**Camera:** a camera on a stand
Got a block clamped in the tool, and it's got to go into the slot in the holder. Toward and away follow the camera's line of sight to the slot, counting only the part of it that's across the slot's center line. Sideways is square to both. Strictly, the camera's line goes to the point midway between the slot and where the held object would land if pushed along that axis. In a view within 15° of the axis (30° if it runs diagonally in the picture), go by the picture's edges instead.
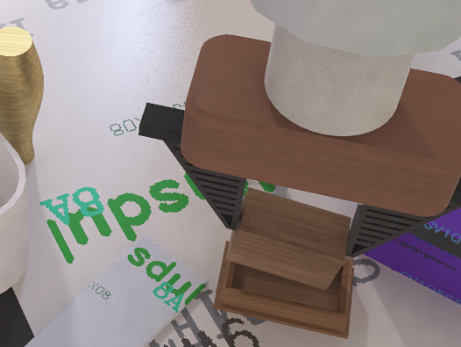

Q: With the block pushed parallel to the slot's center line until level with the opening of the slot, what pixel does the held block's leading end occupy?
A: [276, 263]
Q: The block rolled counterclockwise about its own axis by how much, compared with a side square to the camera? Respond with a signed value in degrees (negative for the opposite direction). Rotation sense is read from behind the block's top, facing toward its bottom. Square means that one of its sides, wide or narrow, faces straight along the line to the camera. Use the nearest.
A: +14.8
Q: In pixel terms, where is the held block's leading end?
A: [279, 253]
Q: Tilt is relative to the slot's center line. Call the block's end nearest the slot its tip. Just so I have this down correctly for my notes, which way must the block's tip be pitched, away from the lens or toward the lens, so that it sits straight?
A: Toward
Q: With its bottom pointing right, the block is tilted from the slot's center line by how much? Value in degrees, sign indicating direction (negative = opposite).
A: -7.3
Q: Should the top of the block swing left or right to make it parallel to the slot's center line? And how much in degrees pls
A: left, 7.3 degrees
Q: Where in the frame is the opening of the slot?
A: [288, 273]
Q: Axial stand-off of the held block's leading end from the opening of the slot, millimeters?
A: 6.8 mm
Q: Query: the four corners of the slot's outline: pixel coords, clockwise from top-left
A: [239, 240], [344, 263], [339, 309], [231, 284]
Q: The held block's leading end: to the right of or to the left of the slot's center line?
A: left
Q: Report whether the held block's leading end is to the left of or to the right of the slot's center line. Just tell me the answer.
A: left
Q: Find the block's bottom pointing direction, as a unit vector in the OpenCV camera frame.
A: [-0.07, 0.59, 0.80]
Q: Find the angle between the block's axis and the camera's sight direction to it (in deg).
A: 32.7 degrees
